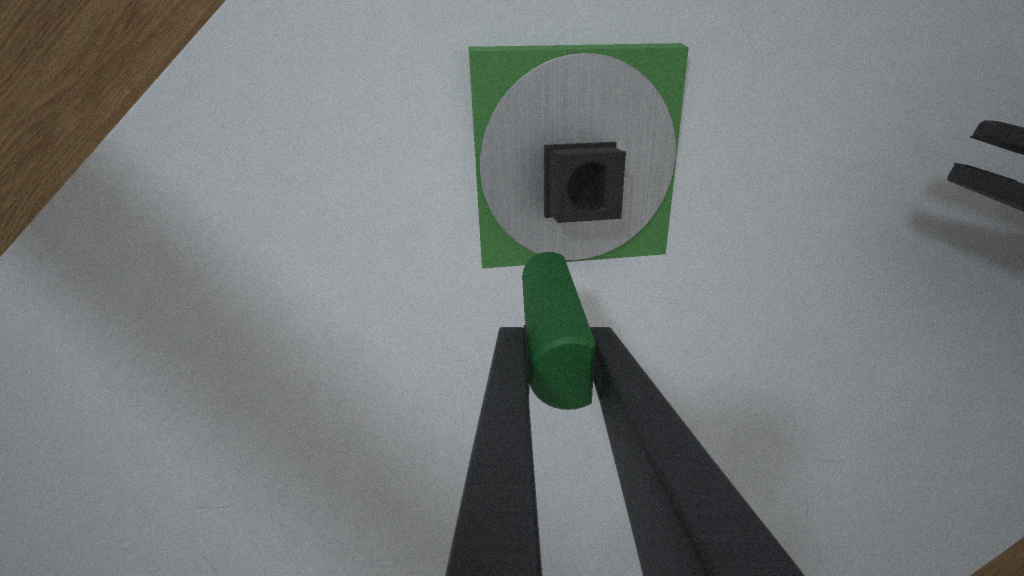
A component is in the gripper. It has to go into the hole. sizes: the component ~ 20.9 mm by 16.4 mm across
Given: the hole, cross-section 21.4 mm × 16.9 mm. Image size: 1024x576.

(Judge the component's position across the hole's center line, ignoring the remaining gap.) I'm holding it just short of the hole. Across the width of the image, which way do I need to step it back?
To the right.

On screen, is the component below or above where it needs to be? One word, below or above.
below

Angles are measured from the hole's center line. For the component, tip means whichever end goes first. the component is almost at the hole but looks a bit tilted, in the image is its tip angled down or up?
its tip is angled down.

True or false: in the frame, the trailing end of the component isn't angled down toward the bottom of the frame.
True

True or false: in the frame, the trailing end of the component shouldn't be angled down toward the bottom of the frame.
False

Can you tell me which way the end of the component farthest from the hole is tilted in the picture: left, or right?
Left

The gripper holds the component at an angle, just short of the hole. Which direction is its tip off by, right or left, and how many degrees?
Right, 9 degrees
